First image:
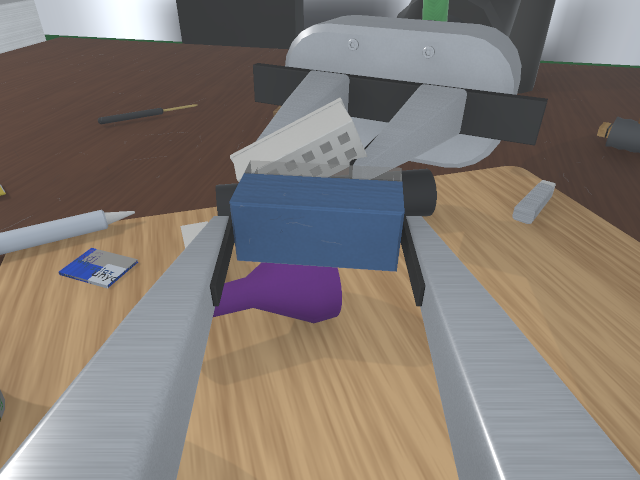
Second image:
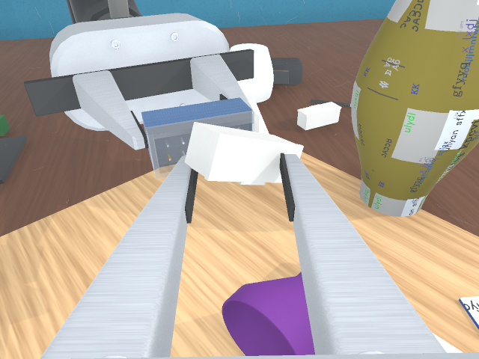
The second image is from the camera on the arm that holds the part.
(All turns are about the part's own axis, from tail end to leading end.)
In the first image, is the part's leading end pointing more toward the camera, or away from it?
Toward
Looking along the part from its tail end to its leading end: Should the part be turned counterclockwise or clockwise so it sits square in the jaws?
Counterclockwise
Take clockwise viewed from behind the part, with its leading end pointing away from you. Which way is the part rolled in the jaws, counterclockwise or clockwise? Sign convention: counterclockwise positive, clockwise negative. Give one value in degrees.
-20.9
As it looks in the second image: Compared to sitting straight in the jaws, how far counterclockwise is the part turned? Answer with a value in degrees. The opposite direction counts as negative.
-20.9
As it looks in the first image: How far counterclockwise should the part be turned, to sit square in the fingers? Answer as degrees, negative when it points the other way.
-20.9
